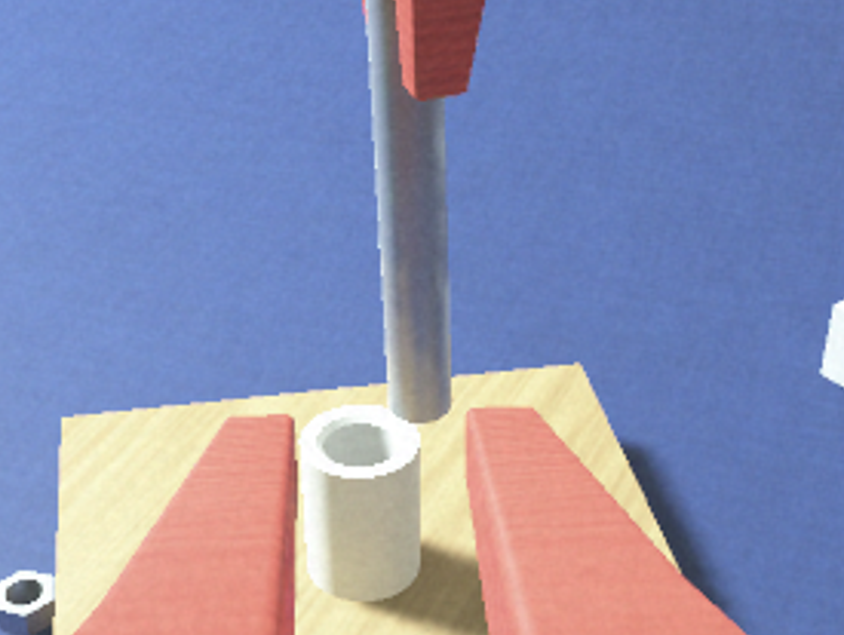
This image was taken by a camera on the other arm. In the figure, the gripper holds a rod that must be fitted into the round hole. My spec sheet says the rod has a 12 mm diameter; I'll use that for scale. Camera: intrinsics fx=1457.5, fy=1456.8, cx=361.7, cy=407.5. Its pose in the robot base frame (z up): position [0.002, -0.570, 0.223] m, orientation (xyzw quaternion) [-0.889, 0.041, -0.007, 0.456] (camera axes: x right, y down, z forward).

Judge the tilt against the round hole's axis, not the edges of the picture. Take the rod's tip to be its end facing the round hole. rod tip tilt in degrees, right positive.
2
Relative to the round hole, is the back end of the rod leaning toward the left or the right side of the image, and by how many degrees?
Toward the left side, 2 degrees
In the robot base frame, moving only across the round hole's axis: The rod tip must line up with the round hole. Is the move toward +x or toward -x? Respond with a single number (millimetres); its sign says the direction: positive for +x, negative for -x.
-11.6
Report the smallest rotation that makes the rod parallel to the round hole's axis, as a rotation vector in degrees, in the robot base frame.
[-2, 2, 0]
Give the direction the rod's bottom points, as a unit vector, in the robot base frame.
[0.03, 0.03, -1.00]
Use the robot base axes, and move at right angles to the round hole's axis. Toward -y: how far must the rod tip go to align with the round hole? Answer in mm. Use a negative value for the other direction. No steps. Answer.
-2.3
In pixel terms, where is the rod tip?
(420, 410)
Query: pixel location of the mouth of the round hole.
(359, 440)
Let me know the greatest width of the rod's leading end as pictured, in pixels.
45 px
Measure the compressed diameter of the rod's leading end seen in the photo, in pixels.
28 px
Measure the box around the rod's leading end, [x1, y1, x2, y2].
[398, 396, 443, 424]
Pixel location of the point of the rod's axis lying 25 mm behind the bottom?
(416, 300)
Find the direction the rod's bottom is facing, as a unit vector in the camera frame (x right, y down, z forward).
[0.06, 0.79, 0.61]
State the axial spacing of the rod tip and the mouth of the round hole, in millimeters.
7.8 mm
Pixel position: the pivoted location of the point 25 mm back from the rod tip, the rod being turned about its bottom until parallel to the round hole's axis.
(420, 298)
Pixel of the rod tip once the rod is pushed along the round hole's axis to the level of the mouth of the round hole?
(420, 443)
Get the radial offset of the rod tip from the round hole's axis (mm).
11.9 mm
